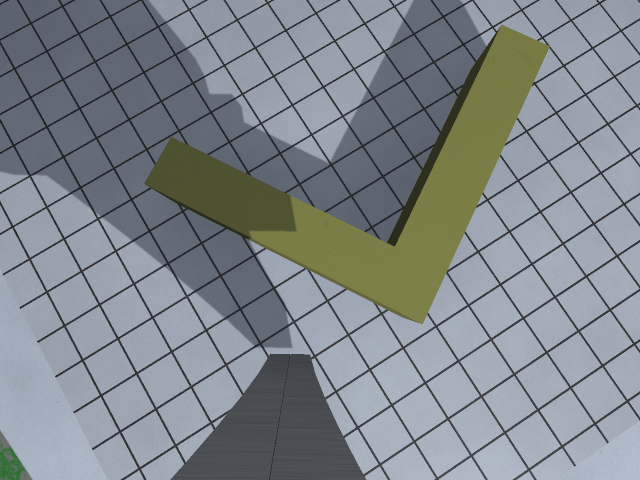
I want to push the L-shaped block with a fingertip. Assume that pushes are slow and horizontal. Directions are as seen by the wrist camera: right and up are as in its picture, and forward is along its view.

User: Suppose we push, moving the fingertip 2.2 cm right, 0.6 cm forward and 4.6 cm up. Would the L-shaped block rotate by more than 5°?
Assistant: No.

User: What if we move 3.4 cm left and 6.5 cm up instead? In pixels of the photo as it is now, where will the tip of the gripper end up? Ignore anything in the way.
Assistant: (191, 179)

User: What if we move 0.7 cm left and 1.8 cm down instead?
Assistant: (270, 418)
